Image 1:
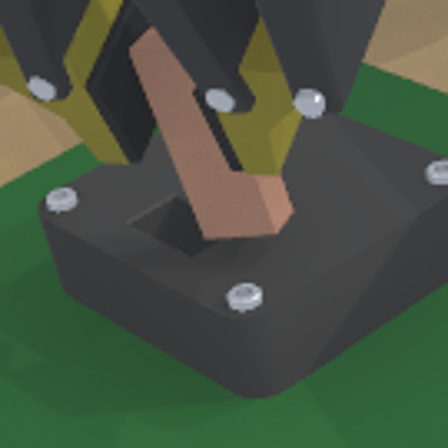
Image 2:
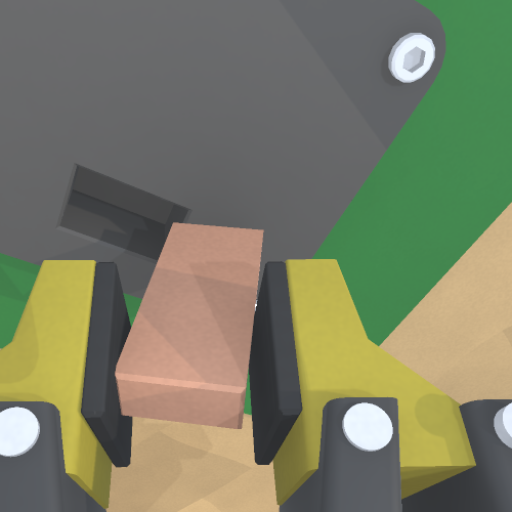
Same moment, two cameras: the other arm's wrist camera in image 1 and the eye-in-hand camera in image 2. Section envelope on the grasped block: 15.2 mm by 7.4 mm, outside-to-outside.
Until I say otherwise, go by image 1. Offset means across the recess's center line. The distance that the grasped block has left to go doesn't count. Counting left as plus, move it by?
11.8 mm
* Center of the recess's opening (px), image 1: [183, 224]
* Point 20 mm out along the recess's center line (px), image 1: [160, 125]
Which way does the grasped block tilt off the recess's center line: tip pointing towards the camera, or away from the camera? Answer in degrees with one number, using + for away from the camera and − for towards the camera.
-5.9
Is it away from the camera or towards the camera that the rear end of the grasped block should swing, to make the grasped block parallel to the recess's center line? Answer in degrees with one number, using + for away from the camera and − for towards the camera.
-5.9
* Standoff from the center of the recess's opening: 3.2 mm
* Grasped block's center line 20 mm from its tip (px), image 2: [200, 316]
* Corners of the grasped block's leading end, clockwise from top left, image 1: [224, 220], [290, 215], [276, 235], [209, 239]
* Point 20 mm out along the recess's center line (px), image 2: [112, 288]
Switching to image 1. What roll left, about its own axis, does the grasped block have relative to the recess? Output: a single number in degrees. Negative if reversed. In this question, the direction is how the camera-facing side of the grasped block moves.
-23.9
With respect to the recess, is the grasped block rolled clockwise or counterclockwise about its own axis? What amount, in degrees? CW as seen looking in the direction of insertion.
23.9° counterclockwise
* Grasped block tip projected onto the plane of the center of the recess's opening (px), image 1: [252, 242]
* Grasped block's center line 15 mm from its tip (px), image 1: [220, 151]
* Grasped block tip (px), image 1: [249, 227]
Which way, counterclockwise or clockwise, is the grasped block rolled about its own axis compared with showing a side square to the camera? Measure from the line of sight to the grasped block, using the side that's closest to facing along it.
Clockwise
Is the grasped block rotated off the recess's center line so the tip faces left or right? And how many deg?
9.1° right
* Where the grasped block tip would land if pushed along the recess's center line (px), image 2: [216, 234]
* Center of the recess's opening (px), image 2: [123, 219]
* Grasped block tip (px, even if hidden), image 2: [217, 244]
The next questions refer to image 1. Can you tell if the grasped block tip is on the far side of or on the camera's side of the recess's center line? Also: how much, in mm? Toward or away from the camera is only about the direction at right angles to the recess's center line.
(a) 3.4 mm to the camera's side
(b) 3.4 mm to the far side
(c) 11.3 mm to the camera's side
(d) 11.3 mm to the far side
c
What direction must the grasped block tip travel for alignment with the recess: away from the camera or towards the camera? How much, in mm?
11.3 mm away
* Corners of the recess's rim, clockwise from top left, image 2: [76, 166], [188, 211], [163, 264], [59, 227]
